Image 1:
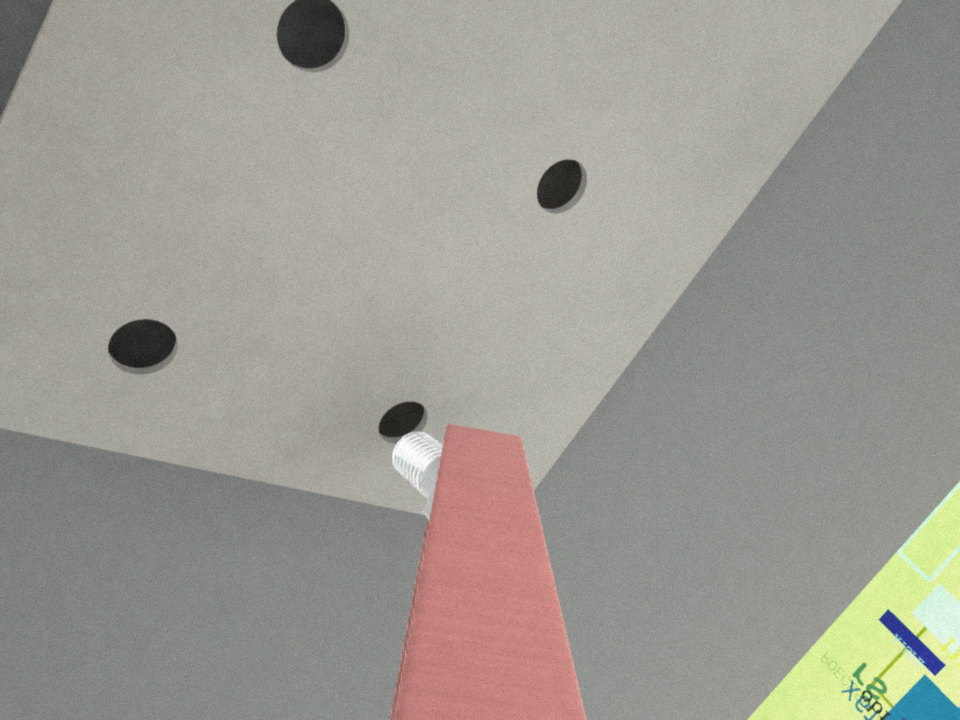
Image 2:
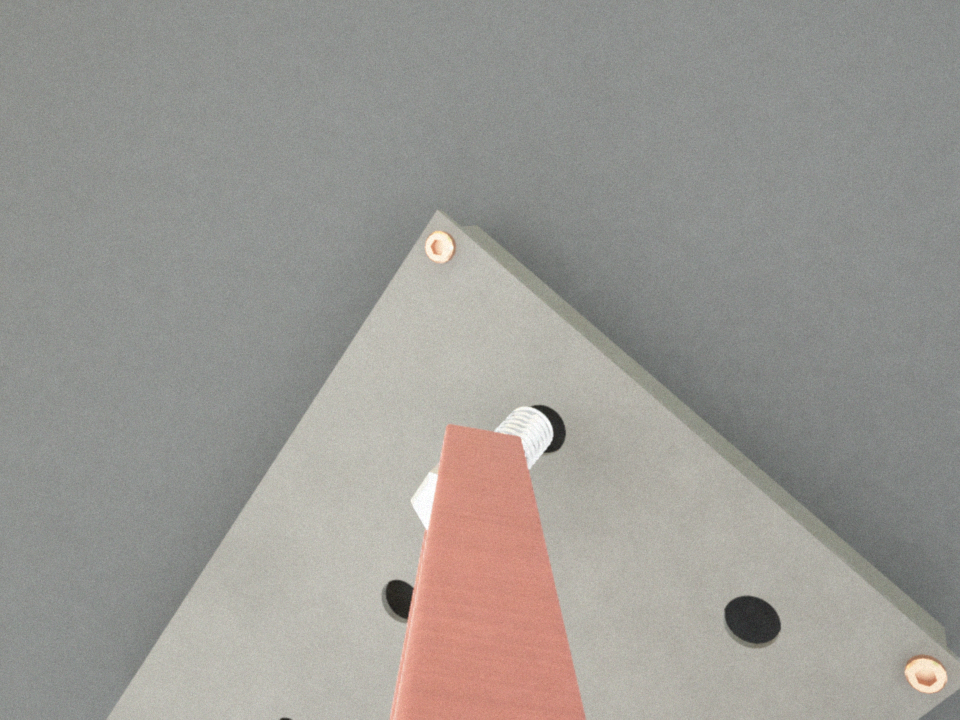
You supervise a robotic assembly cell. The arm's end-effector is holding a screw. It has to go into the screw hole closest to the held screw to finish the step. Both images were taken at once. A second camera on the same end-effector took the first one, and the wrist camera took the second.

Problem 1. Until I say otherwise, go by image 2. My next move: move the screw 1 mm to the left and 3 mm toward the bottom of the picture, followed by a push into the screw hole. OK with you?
No. Tilt the screw's rear end 5° to the right and 17° toward the top of the picture, pivoting on its leading end. Then make that move, and guide it straight in.
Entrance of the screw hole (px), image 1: (403, 422)
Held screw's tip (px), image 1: (413, 453)
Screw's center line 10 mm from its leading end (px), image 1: (435, 471)
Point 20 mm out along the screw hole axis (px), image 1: (441, 485)
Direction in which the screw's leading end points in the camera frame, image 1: [-0.49, -0.26, 0.83]
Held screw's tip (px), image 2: (531, 427)
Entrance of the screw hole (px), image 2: (541, 430)
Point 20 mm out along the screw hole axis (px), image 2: (502, 456)
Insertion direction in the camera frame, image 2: [0.43, -0.17, 0.89]
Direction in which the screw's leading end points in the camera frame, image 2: [0.49, -0.45, 0.75]
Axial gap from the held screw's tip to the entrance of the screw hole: 7 mm
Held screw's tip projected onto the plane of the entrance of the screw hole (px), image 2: (544, 418)
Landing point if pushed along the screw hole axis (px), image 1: (401, 432)

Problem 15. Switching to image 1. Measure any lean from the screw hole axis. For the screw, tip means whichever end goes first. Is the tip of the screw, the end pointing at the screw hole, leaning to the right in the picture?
No

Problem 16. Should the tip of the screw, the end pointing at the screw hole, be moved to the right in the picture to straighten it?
Yes
